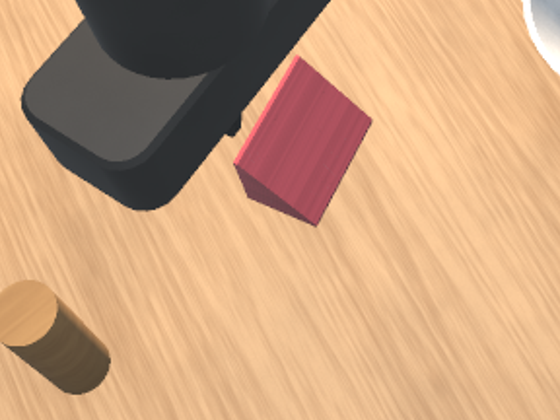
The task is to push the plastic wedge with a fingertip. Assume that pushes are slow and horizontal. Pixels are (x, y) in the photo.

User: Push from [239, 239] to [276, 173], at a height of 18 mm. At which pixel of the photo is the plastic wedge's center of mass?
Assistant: [297, 142]

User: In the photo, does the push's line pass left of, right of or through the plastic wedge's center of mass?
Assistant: Through it

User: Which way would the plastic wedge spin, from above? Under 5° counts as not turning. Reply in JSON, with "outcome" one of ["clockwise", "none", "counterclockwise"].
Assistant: {"outcome": "none"}
